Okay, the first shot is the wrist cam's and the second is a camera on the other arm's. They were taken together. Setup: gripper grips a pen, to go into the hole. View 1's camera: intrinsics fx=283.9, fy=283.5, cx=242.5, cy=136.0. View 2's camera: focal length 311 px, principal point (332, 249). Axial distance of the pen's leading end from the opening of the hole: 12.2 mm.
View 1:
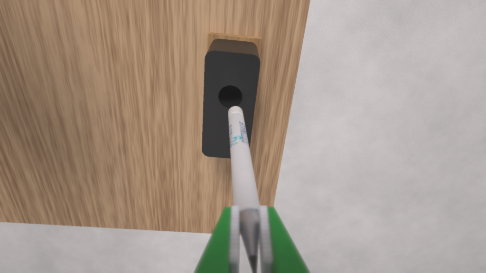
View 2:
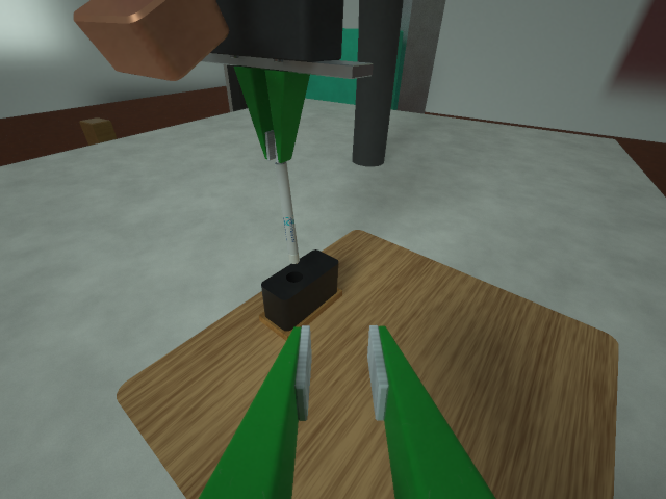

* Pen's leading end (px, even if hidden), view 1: (235, 112)
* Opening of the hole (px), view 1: (230, 96)
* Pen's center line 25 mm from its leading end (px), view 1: (237, 130)
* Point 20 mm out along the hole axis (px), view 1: (229, 109)
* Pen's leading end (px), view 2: (294, 261)
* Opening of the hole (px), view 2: (294, 277)
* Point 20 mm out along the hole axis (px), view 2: (293, 258)
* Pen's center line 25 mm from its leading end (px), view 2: (291, 237)
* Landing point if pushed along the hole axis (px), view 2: (295, 272)
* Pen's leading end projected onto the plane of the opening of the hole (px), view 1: (235, 104)
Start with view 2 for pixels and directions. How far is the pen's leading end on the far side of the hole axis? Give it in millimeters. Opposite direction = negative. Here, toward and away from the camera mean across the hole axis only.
+6.0
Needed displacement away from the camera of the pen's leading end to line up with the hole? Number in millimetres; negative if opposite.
-6.0
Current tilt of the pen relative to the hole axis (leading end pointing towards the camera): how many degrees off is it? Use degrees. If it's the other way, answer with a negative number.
+1
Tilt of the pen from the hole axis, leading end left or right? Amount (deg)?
4° right
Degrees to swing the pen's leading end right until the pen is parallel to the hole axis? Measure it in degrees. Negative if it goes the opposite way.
-4
